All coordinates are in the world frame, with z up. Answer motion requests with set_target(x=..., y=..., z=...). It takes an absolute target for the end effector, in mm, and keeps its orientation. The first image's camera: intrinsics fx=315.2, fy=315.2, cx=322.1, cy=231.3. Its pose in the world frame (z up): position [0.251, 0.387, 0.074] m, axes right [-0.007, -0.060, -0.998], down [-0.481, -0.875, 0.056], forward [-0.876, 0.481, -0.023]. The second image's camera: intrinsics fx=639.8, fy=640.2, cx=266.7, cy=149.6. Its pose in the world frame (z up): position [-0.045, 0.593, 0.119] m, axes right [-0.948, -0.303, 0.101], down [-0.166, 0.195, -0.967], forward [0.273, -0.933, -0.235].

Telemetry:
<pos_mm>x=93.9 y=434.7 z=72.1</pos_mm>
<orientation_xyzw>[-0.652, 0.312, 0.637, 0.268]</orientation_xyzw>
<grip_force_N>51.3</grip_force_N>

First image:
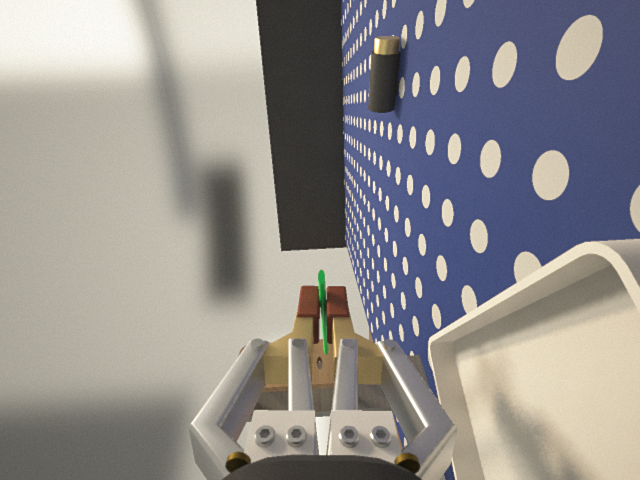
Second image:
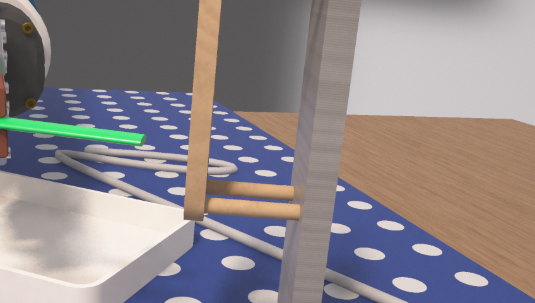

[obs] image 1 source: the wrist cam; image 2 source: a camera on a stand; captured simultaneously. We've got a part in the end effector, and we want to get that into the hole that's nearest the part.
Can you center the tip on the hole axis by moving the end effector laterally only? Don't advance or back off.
set_target(x=94.4, y=433.3, z=76.7)
